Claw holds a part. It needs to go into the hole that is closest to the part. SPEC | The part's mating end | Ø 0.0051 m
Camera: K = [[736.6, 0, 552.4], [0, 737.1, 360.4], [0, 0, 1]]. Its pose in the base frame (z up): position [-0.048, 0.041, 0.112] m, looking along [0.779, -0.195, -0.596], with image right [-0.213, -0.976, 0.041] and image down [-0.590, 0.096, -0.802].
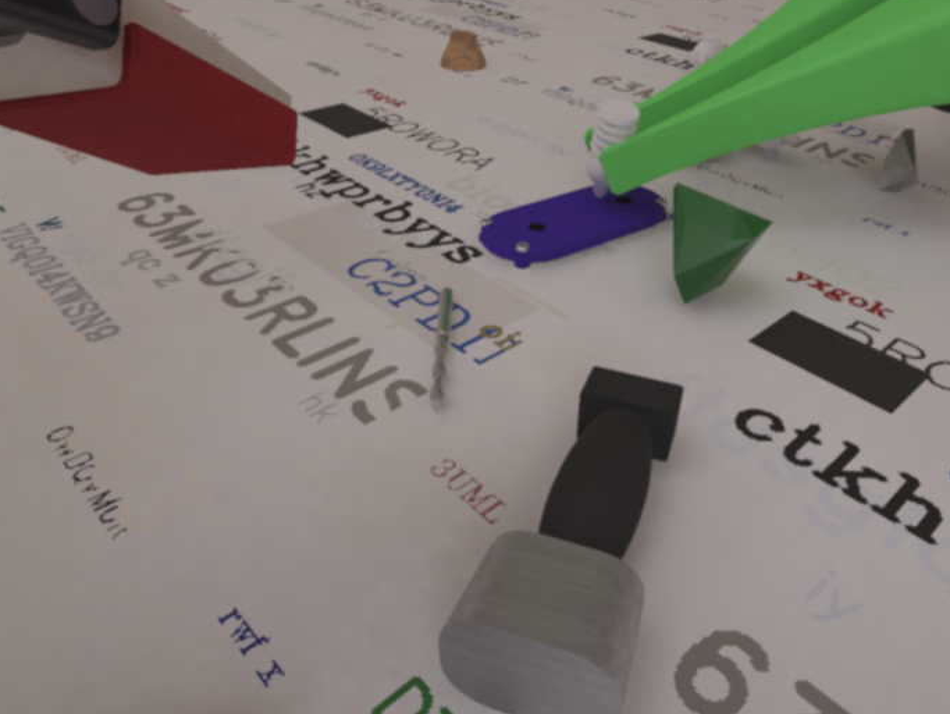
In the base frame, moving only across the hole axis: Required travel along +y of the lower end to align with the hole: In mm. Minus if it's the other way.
-10
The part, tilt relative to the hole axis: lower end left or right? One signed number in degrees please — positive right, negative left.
-8
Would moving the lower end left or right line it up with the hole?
right
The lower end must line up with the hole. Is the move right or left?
right
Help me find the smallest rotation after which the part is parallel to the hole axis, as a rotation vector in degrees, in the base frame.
[-4, 13, 0]
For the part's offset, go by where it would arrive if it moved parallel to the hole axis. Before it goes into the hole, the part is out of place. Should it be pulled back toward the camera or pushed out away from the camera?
Pushed out
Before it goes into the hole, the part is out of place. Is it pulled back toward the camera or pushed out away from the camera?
Pulled back
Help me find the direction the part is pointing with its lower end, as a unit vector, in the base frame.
[0.23, 0.07, -0.97]
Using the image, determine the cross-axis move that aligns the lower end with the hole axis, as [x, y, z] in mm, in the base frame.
[1.6, -9.7, 0.0]
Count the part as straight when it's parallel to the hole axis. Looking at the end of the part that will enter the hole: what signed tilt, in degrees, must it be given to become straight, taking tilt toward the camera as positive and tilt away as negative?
11°
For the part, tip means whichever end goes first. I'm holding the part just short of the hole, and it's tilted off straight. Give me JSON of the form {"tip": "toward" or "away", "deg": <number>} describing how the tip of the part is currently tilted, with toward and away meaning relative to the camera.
{"tip": "away", "deg": 11}
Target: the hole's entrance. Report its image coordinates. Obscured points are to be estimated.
(624, 200)
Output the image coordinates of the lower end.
(599, 195)
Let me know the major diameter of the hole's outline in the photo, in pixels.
17
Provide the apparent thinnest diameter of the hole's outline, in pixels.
7
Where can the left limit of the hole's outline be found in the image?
(615, 199)
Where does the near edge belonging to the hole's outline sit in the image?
(623, 203)
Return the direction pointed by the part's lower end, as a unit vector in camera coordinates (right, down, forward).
[-0.15, 0.65, 0.74]
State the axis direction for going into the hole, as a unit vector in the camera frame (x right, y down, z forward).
[-0.04, 0.80, 0.60]
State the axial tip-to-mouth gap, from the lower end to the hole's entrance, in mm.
3
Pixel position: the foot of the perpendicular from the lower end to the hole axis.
(625, 191)
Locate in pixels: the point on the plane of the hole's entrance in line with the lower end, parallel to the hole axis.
(598, 203)
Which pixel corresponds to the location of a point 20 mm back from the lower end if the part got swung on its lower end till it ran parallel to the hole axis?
(603, 137)
